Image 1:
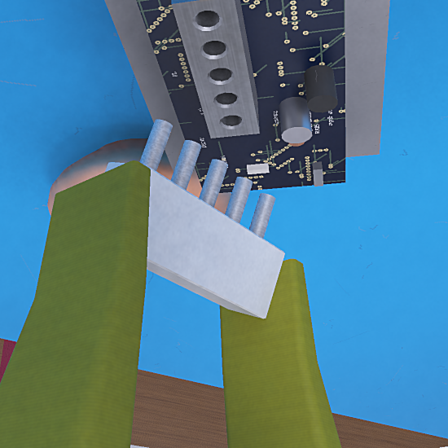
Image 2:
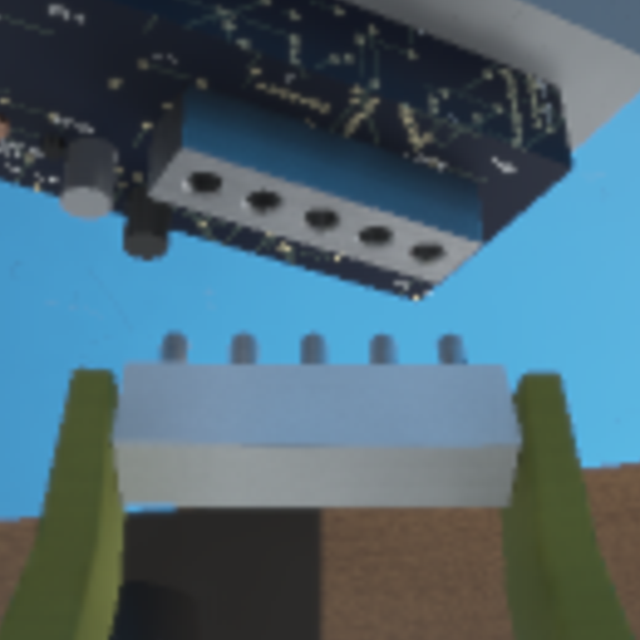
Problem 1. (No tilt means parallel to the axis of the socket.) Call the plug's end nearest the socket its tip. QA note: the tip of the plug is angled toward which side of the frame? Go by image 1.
Right

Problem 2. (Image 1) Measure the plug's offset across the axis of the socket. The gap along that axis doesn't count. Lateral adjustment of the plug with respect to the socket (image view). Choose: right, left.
Right

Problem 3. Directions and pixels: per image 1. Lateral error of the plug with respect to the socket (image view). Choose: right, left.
Left

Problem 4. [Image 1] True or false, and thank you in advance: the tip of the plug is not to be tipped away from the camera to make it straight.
False

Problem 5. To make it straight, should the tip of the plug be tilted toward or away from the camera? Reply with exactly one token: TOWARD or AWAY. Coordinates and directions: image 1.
AWAY

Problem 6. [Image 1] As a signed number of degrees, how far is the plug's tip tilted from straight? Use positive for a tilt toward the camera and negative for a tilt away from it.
+14°

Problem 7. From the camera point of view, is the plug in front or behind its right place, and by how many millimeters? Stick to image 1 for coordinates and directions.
Behind, 1.8 mm

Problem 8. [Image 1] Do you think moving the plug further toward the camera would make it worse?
No

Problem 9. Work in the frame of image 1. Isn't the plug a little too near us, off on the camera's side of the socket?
No
